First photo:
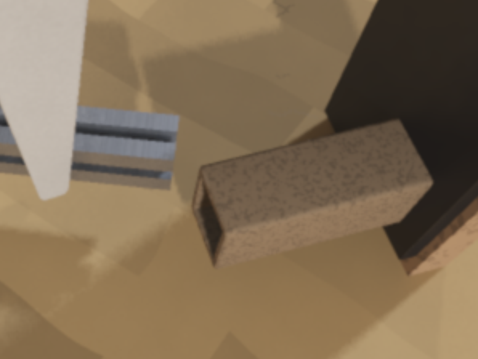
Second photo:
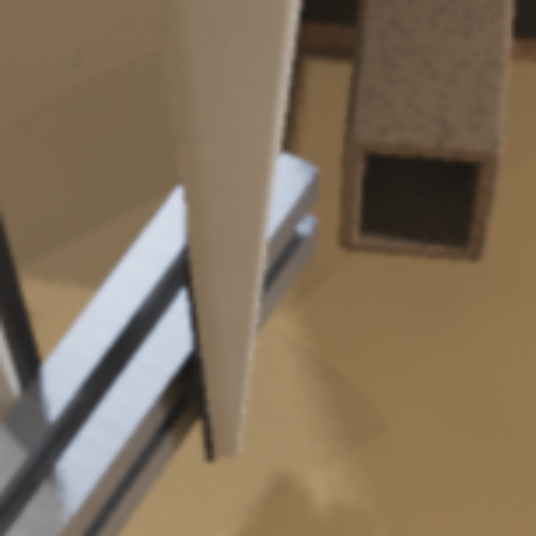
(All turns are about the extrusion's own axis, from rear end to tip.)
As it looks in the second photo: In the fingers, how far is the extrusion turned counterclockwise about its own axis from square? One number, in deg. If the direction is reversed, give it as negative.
0
